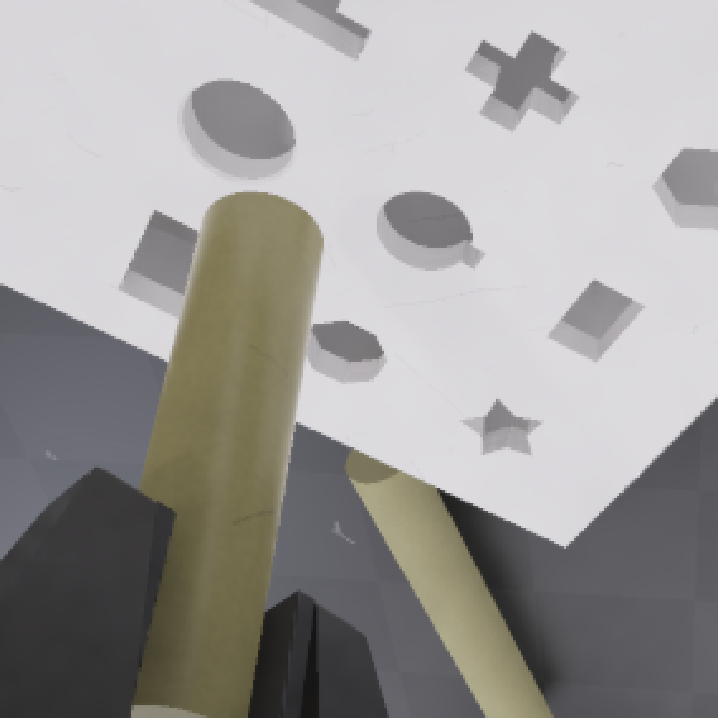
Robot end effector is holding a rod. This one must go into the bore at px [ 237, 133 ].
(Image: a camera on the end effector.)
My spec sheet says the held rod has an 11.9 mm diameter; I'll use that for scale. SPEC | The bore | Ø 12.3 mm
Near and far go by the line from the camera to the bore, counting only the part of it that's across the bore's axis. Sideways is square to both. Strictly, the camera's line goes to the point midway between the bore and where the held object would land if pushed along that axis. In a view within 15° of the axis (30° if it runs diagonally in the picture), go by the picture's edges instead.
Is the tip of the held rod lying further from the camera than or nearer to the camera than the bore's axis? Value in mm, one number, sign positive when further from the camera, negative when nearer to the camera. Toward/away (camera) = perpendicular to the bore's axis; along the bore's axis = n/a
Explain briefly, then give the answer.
Tip at [262, 237], bore at [237, 133]
Gap along the axis ≈ 19.1 mm
Pushed straight in, it lands at [307, 124]
Its miss has a component of 38.3 px nearer to the camera
Scale that way ≈ 7.54 px/mm
Offset = 38.3 / 7.54 = 5.1 mm
Answer: -5.1

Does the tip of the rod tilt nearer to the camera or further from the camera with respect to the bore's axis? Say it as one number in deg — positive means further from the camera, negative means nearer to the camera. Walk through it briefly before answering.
If it were straight, the rod would be seen about 42° from end-on
It's seen about 45° from end-on
Its tail end leans 45 - 42 = 3° further from the camera, so its tip points nearer to the camera
Answer: -3

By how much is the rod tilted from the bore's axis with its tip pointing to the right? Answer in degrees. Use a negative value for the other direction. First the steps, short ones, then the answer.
Tip at [262, 237]
50 mm back along its center line: [171, 696]
If it were straight, that would be at [96, 657]
The difference has a component of 86.0 px to the right
At about 13.49 px/mm, that's 86.0 / 13.49 = 6.4 mm
Its tail end leans asin(6.4 / 50) = 7° that way, so its tip points to the left
Answer: -7

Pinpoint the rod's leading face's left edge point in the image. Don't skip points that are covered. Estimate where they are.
[203, 216]

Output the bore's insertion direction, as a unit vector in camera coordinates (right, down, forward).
[0.13, -0.76, 0.64]

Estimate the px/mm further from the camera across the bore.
7.4

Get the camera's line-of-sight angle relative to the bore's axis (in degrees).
39

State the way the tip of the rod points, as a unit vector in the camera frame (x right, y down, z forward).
[0.03, -0.83, 0.56]
